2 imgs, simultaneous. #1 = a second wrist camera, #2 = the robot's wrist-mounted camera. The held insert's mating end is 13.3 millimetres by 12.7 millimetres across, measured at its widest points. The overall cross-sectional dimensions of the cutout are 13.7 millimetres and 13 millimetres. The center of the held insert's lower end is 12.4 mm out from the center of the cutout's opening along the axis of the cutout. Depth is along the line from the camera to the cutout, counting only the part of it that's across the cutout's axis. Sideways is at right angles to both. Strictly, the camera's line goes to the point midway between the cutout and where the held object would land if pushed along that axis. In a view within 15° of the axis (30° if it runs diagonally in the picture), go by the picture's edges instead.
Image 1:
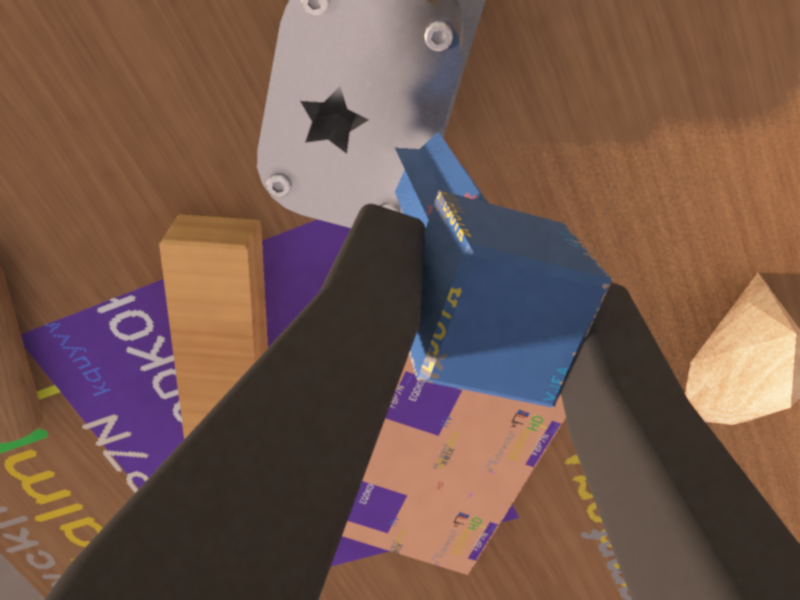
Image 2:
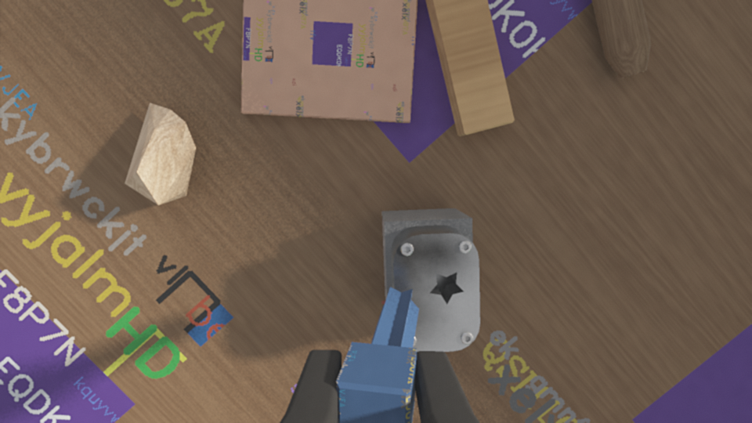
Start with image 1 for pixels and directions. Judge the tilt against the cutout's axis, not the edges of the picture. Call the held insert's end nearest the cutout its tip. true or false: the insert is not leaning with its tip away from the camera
false
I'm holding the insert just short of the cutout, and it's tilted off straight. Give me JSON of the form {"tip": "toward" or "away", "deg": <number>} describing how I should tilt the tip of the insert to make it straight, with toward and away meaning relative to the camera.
{"tip": "toward", "deg": 9}
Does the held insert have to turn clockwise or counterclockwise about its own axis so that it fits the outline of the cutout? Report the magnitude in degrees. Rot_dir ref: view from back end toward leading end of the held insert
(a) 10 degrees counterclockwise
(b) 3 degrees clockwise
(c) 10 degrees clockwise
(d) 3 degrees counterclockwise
d
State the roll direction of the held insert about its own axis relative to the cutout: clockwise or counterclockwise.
Clockwise
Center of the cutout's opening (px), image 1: [332, 121]
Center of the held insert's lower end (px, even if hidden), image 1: [425, 167]
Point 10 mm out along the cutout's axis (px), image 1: [324, 140]
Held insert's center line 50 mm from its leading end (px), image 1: [488, 284]
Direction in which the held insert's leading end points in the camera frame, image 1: [-0.14, -0.44, 0.89]
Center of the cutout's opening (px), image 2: [446, 286]
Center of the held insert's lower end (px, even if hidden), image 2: [401, 301]
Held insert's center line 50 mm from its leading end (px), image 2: [380, 385]
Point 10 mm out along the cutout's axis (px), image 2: [451, 294]
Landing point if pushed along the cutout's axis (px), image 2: [399, 291]
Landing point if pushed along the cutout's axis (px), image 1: [428, 141]
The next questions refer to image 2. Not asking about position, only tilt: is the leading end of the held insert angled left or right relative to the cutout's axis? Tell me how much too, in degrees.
Right, 13 degrees
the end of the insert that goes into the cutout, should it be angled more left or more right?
left
